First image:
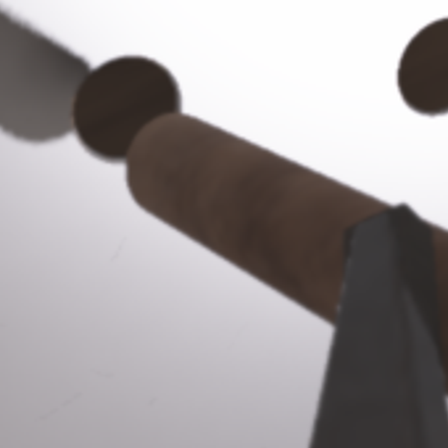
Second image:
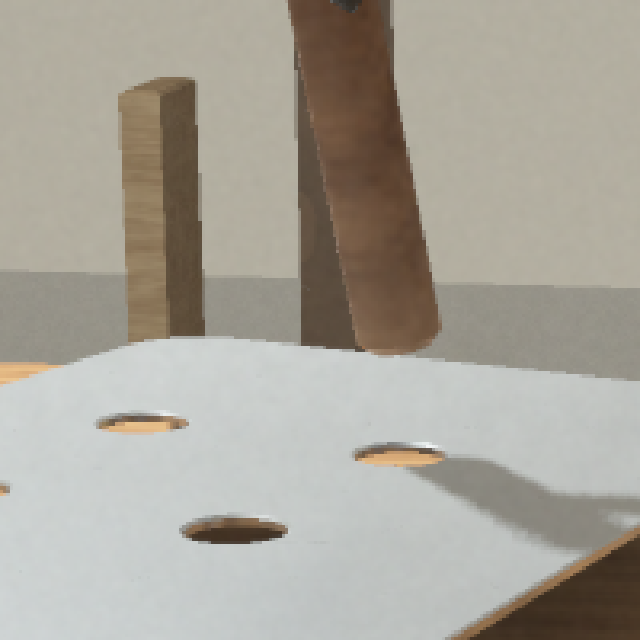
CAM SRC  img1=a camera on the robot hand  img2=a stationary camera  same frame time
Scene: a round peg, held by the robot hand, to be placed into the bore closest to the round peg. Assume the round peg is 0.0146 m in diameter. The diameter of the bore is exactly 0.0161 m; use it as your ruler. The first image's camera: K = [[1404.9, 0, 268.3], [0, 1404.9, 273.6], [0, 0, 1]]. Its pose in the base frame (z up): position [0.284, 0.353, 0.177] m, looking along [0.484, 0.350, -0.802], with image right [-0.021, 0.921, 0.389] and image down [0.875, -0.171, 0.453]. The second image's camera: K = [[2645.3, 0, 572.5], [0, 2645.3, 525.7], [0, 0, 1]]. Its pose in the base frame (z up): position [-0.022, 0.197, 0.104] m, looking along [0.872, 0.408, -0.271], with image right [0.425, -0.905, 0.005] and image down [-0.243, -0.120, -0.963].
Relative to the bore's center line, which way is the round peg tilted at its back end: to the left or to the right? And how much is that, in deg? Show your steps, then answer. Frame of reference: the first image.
Leading end at (167, 162)
50 mm back along its center line: (373, 271)
If it were straight, that would be at (322, 344)
The difference has a component of 53.8 px to the right
At about 8.67 px/mm, that's 53.8 / 8.67 = 6.2 mm
Its back end leans asin(6.2 / 50) = 7° that way, so its leading end points to the left
=> 7° right

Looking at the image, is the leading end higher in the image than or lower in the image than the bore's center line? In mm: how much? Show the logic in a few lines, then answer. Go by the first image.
Leading end at (167, 162), bore at (127, 110)
Gap along the axis ≈ 18.8 mm
Pushed straight in, it lands at (125, 112)
Its miss has a component of 1.9 px toward the bottom of the picture
Scale that way ≈ 6.36 px/mm
Offset = 1.9 / 6.36 = 0.3 mm
=> 0.3 mm lower

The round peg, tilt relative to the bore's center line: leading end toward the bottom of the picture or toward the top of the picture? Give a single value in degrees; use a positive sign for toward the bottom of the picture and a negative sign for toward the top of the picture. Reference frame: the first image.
+8
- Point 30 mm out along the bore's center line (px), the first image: (199, 193)
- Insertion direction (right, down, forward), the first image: [-0.39, -0.45, 0.80]
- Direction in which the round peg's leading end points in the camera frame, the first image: [-0.50, -0.30, 0.82]
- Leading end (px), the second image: (401, 346)
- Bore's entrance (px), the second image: (400, 453)
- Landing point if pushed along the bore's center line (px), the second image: (403, 453)

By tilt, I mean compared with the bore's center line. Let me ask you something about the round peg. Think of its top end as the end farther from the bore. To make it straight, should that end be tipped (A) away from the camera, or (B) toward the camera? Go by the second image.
A

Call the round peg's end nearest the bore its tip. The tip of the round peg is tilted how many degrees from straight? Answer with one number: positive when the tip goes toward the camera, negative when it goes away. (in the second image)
-4°
